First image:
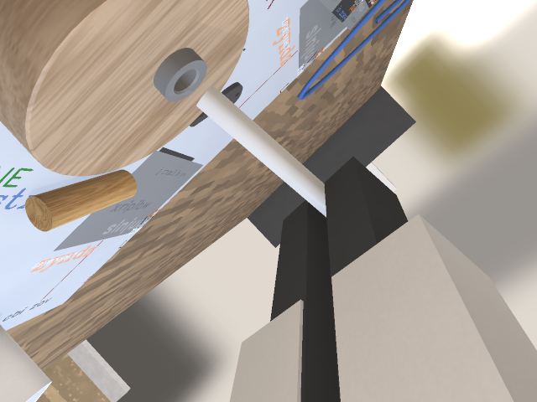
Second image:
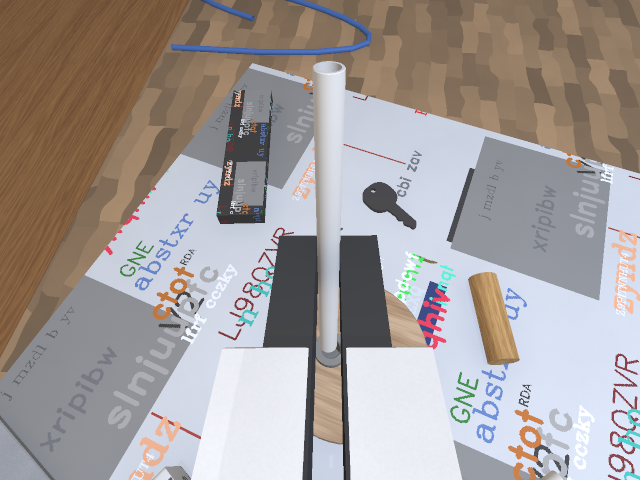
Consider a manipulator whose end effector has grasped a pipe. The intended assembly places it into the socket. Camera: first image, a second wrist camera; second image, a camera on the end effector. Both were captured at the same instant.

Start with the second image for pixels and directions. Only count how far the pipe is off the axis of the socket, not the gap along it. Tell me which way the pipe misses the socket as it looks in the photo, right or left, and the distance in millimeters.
Left, 1 millimeter

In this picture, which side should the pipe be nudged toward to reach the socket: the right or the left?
It should be nudged toward the right.

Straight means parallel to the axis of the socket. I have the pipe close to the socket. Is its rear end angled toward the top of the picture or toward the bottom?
Top

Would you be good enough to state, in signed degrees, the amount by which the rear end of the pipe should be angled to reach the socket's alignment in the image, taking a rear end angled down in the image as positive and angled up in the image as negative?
+16°

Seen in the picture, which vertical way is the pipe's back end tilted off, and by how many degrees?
Up, 16°
